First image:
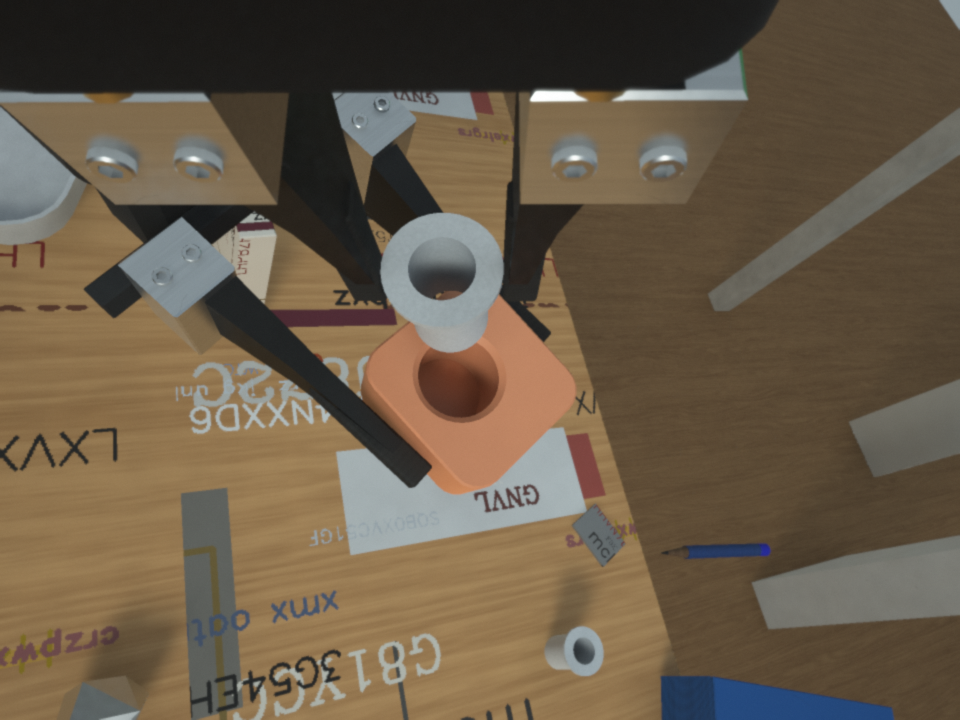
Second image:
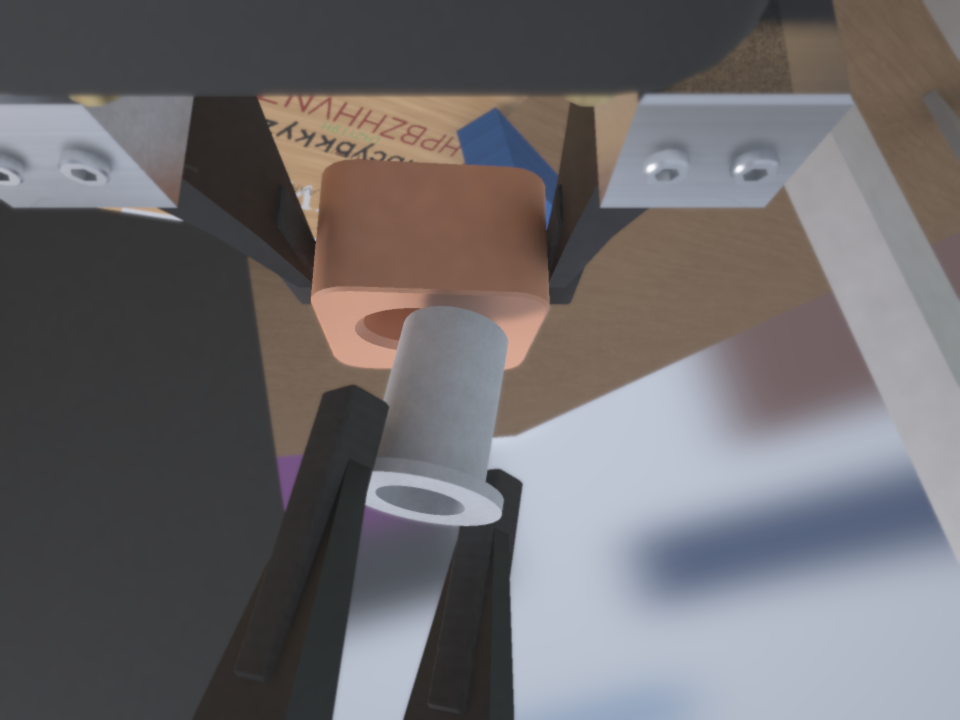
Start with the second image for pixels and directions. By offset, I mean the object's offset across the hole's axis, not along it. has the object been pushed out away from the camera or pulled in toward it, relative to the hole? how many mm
pulled in toward the camera, 11.9 mm
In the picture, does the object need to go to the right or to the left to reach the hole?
It needs to go to the left.
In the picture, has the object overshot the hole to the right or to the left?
It has overshot to the right.
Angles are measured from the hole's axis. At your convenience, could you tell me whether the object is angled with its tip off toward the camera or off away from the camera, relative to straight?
Away
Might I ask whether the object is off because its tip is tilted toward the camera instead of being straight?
No
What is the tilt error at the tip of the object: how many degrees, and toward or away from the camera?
10° away from the camera
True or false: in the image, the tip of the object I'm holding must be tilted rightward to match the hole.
False
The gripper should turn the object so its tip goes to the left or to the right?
So the tip goes to the left.
